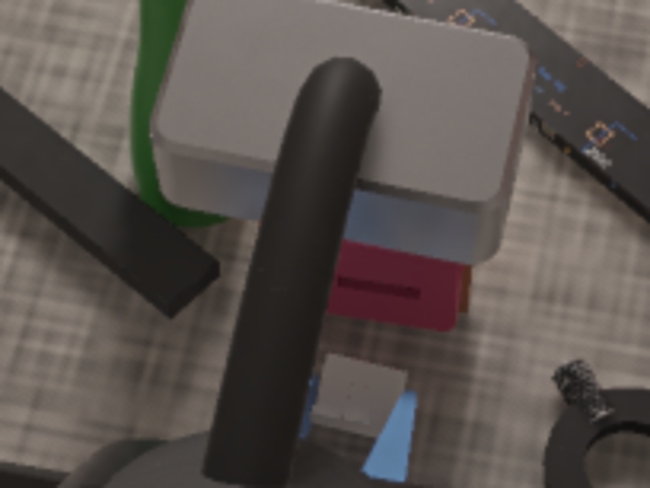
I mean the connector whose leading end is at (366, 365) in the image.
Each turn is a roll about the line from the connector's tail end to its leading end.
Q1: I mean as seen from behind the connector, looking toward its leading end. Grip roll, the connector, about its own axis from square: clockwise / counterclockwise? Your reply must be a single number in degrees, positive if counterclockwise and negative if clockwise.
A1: -9
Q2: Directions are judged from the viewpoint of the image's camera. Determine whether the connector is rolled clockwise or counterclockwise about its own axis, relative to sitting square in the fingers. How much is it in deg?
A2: clockwise, 9 degrees
